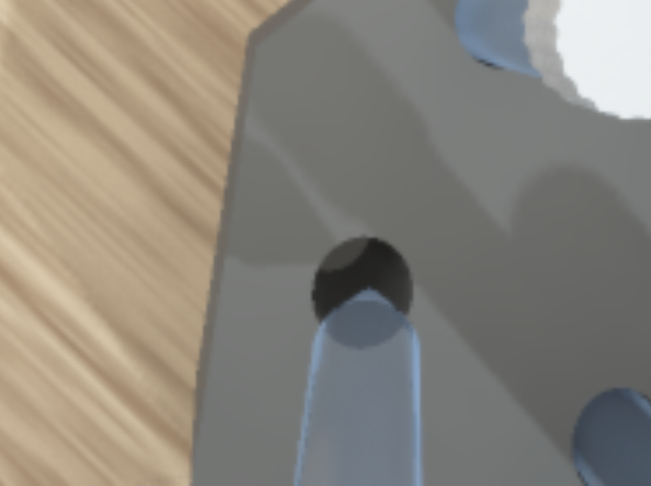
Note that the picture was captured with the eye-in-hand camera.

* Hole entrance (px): [362, 292]
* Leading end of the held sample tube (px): [369, 301]
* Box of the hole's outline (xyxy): [312, 236, 412, 348]
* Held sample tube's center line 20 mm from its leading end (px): [363, 399]
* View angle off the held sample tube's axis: 28 deg
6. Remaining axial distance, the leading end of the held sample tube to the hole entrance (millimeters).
Hard to tell when looking along the axis: roughly 0 to 10 mm. A side view would settle it.
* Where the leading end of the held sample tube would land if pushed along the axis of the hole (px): [363, 289]
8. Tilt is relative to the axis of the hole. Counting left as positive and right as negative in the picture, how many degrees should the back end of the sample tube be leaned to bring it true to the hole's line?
-8°
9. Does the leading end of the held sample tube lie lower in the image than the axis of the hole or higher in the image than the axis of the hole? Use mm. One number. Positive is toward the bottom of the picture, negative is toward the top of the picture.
-0.3
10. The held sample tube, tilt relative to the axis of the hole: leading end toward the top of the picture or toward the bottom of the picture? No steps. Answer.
Up
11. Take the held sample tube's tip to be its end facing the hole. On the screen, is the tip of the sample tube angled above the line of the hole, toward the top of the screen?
Yes
